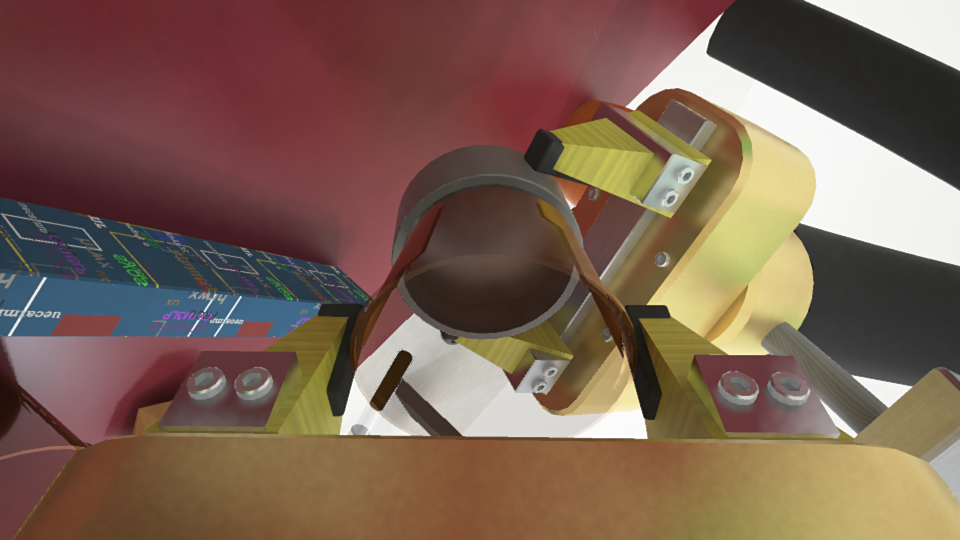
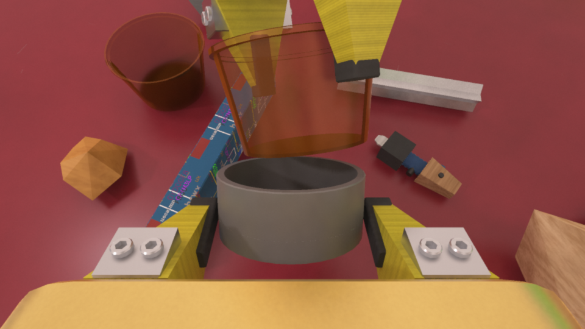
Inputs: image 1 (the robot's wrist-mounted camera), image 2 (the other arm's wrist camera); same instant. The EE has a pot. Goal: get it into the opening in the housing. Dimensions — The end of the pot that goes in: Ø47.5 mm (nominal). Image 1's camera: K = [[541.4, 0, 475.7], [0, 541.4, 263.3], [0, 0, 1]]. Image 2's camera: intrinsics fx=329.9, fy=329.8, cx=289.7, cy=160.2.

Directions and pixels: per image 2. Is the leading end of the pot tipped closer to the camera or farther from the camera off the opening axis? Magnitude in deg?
1.8° closer
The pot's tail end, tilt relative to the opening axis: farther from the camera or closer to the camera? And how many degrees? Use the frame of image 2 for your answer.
1.8° farther
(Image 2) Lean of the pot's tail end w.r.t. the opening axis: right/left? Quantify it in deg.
7.1° left
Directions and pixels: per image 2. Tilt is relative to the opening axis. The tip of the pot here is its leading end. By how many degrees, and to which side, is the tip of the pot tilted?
7.1° to the right
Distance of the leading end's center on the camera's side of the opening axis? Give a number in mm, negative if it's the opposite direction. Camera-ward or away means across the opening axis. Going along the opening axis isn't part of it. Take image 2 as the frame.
-2
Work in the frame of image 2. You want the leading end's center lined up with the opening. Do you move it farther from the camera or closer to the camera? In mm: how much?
2 mm closer
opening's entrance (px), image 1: (488, 265)
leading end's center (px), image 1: (492, 264)
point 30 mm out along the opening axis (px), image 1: (497, 328)
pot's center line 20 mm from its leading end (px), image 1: (492, 313)
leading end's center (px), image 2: (305, 145)
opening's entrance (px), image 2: (290, 170)
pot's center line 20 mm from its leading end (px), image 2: (299, 92)
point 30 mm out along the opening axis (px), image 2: (290, 91)
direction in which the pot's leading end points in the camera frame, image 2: [0.12, 0.98, 0.18]
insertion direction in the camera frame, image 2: [0.00, 0.98, 0.22]
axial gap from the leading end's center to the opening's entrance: 10 mm
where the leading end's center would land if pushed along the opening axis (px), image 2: (305, 168)
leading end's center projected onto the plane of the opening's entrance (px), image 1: (489, 247)
